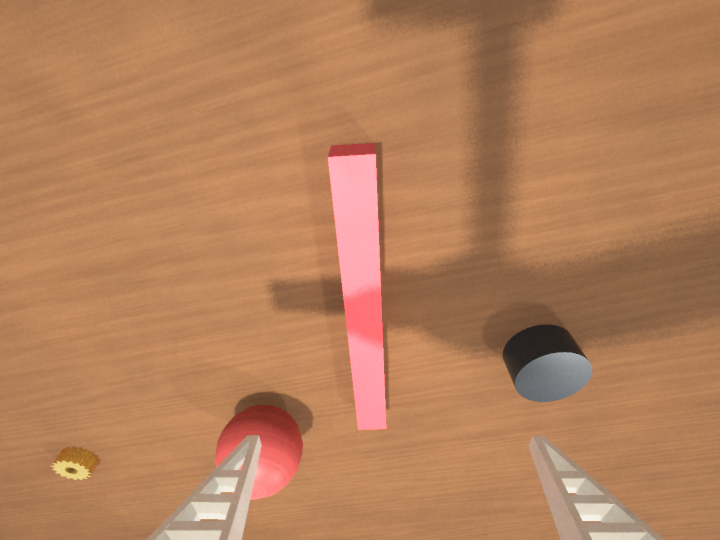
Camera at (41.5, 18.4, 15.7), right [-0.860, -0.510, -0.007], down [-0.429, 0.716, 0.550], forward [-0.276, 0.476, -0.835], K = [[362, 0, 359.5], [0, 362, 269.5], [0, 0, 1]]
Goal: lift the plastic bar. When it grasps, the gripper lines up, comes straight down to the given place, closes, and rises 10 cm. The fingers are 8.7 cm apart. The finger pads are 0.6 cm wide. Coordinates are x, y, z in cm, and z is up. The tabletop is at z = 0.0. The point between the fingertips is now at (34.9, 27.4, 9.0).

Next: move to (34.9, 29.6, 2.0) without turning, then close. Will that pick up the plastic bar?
No.

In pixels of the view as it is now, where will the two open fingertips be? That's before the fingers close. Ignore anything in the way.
(277, 333) and (446, 333)

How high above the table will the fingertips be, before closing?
2.0 cm

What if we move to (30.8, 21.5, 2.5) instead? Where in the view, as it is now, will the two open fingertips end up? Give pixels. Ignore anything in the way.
(439, 257) and (644, 257)

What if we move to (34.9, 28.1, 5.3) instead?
(274, 365) and (483, 365)

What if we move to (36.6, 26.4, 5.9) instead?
(247, 334) and (483, 334)
